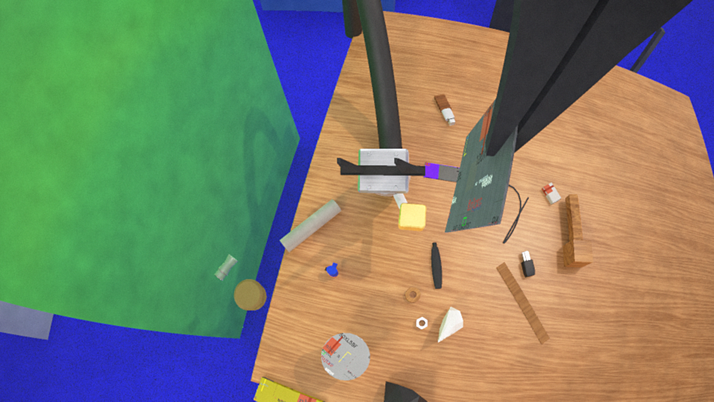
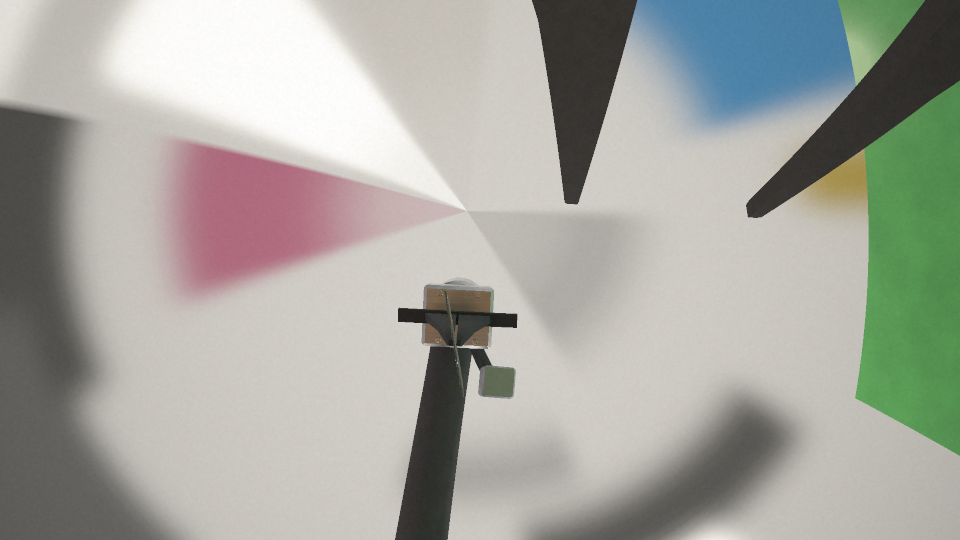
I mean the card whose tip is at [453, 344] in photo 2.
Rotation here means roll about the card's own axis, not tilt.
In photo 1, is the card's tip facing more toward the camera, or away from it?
away
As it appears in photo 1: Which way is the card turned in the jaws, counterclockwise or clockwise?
clockwise
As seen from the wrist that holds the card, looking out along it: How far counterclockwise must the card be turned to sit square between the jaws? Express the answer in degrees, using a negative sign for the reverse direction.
12
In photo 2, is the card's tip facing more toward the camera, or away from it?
toward
